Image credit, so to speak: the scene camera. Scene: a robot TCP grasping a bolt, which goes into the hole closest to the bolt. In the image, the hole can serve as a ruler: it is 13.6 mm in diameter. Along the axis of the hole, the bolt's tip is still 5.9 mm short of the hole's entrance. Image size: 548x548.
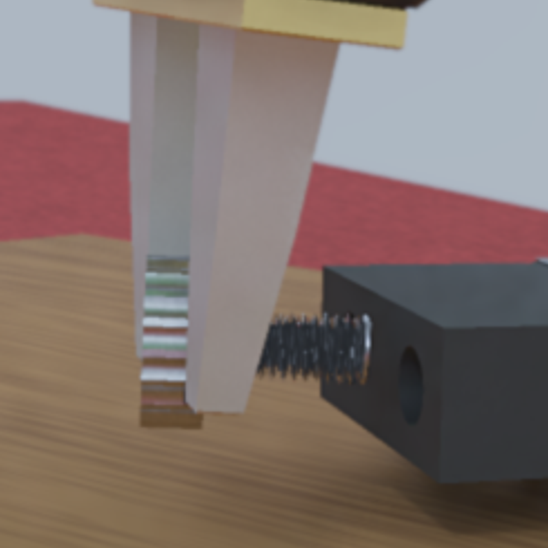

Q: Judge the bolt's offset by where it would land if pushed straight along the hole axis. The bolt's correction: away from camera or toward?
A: Toward the camera.

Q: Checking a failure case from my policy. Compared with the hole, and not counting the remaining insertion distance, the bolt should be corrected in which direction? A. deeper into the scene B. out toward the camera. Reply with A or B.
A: B

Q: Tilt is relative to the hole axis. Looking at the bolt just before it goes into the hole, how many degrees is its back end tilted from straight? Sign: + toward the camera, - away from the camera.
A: -11°

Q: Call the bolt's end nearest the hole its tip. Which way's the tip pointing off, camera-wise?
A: Toward the camera.

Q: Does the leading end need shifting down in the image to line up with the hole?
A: Yes

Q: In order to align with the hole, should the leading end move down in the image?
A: Yes
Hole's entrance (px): (410, 386)
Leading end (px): (367, 349)
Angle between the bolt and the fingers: 94°
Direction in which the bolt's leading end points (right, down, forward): [0.98, 0.04, 0.17]
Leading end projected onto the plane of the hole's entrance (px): (400, 348)
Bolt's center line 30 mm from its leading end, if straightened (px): (191, 354)
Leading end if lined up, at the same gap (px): (376, 387)
